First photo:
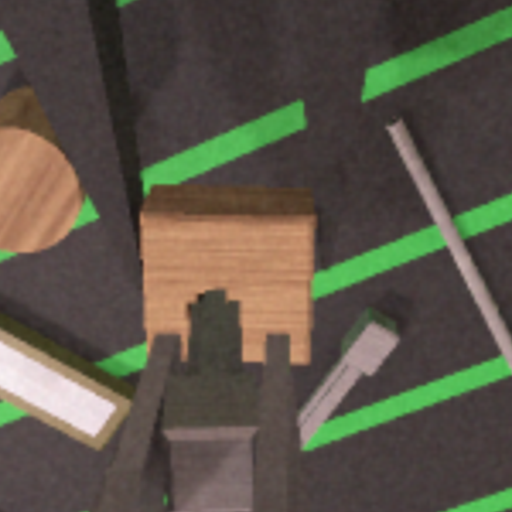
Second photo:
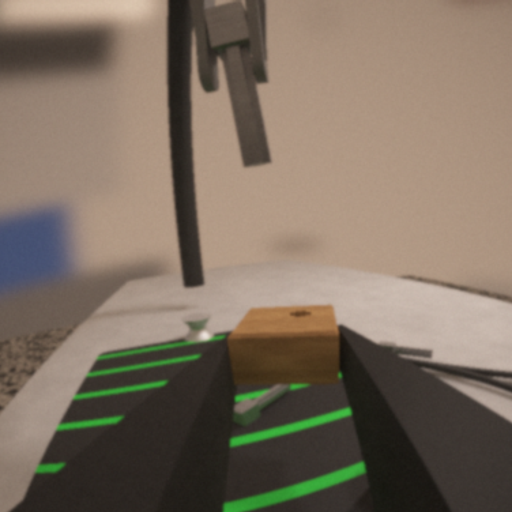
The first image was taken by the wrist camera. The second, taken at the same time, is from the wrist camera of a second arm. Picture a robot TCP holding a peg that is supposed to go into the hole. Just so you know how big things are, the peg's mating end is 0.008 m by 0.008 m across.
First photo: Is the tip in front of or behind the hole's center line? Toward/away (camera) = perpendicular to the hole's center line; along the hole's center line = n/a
In front

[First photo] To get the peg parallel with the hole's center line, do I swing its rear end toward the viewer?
No

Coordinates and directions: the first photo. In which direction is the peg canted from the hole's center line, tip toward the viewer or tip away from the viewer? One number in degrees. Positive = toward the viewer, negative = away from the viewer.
-8

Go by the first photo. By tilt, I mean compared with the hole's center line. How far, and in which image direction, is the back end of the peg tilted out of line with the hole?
3° to the right

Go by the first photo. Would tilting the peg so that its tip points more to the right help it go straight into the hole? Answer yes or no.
yes

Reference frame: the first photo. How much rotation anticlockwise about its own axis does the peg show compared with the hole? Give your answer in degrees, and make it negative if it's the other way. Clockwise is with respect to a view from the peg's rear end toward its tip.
2
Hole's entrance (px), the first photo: (205, 310)
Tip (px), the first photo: (216, 312)
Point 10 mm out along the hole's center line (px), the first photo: (201, 331)
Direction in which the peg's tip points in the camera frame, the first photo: [-0.07, -0.34, 0.94]
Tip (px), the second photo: (258, 164)
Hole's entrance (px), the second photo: (300, 313)
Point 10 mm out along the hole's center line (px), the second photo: (298, 289)
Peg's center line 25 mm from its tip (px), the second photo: (242, 87)
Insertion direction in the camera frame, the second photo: [0.09, 0.95, 0.31]
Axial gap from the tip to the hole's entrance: 53.3 mm
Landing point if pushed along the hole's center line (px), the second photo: (273, 339)
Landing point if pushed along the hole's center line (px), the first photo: (236, 197)

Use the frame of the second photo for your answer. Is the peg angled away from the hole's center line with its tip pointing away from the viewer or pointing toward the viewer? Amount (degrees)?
Away, 7 degrees

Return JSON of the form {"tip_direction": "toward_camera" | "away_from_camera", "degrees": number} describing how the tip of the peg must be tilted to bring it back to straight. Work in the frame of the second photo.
{"tip_direction": "toward_camera", "degrees": 7}

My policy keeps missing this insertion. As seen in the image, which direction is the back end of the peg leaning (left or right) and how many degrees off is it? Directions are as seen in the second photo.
Left, 5 degrees

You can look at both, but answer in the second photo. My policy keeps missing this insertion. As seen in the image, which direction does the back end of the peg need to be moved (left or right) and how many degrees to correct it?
Right, 5 degrees
